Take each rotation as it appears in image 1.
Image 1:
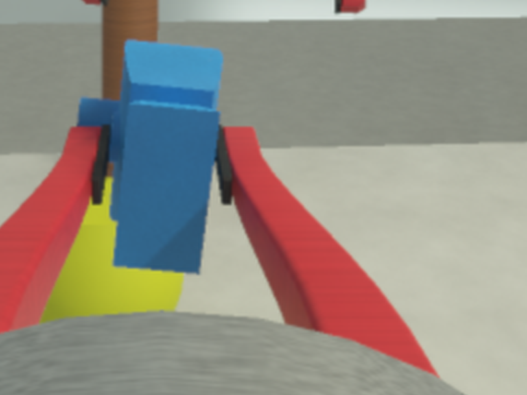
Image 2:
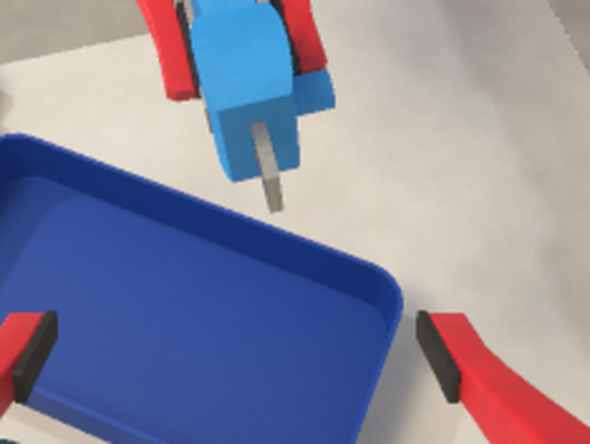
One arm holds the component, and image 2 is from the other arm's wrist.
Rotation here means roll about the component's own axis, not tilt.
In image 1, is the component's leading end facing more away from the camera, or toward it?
away
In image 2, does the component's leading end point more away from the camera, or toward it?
toward
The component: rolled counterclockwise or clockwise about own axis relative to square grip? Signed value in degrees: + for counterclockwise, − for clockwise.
-6
